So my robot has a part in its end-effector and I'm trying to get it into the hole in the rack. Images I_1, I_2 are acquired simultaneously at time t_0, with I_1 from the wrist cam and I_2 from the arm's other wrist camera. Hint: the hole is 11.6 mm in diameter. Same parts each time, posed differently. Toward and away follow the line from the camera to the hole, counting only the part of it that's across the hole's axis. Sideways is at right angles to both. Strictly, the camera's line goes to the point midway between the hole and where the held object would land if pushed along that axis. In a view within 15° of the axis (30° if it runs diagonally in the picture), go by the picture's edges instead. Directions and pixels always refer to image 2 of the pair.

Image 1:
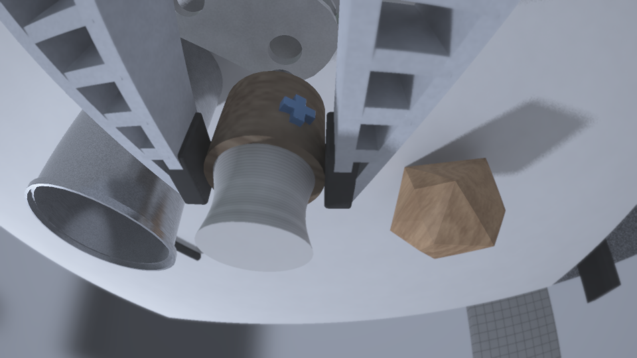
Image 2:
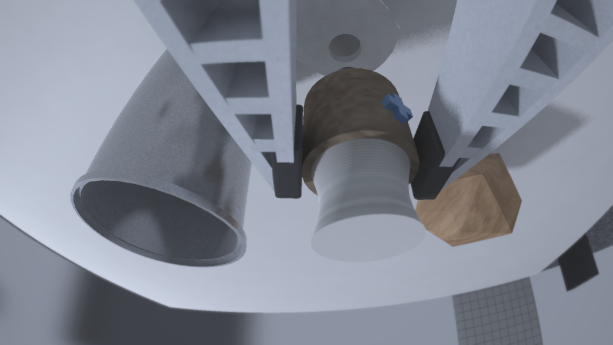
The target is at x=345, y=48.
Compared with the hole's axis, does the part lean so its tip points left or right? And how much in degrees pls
0°
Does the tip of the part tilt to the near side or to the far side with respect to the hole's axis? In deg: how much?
0°
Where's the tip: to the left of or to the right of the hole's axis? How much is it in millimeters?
1.0 mm left
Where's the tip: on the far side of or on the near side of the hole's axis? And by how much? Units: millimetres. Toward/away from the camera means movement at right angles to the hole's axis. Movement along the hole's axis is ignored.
3.7 mm to the far side
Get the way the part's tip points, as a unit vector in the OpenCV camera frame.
[0.01, -0.80, 0.61]
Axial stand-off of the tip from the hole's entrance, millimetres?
14.9 mm

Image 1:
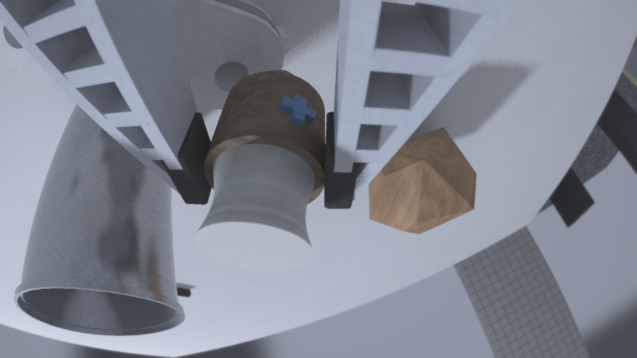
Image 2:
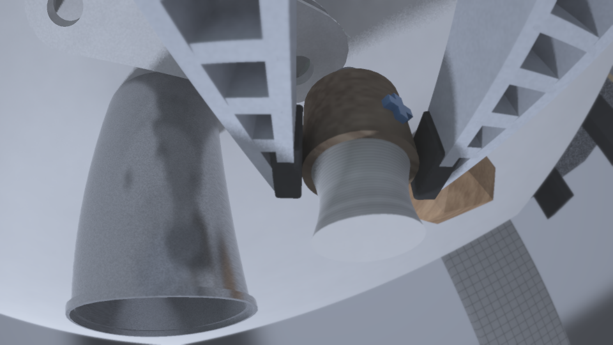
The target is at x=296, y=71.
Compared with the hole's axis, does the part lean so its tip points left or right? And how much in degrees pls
15° right
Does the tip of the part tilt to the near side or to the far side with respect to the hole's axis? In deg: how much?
8° to the far side
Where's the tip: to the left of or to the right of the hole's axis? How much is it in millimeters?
12.6 mm right
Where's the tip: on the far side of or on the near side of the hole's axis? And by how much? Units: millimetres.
6.8 mm to the far side
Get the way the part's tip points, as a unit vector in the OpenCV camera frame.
[0.01, -0.80, 0.61]
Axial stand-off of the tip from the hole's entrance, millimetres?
8.8 mm
